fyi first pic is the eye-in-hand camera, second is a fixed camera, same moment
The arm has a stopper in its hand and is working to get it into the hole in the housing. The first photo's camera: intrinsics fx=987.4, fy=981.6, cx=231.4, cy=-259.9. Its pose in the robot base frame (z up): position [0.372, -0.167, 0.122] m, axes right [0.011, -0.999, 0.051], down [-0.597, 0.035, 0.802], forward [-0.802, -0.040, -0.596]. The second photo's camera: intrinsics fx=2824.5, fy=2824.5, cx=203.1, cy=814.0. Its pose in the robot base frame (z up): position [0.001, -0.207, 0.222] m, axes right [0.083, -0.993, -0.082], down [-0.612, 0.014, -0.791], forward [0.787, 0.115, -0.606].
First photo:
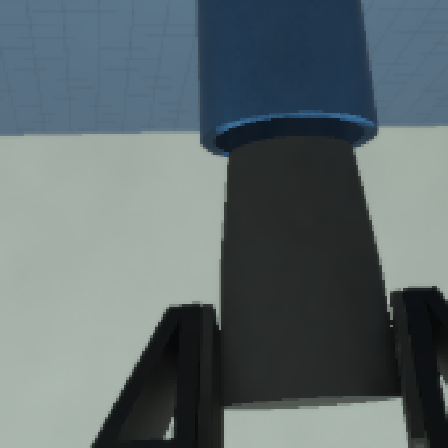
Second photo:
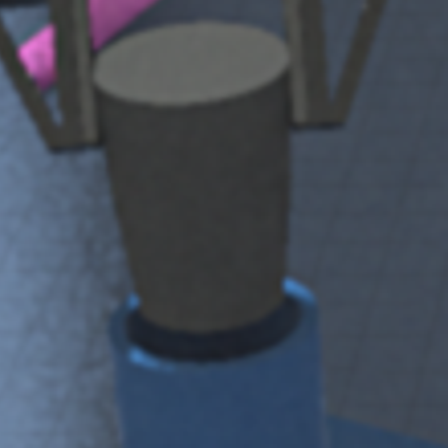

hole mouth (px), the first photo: [289, 138]
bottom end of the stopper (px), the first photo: [290, 153]
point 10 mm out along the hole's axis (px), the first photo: [297, 230]
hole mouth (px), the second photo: [212, 319]
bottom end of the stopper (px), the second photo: [211, 296]
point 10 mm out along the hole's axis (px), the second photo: [204, 226]
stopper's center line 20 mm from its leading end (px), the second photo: [194, 104]
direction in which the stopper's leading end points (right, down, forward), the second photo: [0.08, 0.79, 0.61]
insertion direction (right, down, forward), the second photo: [0.08, 0.79, 0.61]
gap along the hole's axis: 2 mm
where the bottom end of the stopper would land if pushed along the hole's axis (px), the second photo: [212, 314]
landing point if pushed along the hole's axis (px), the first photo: [289, 135]

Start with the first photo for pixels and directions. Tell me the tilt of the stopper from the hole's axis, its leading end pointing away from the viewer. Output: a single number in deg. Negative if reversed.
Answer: 0

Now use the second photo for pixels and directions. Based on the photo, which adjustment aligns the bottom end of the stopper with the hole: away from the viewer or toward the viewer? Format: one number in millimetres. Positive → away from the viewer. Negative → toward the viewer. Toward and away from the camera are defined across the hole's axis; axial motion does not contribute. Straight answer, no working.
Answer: -1
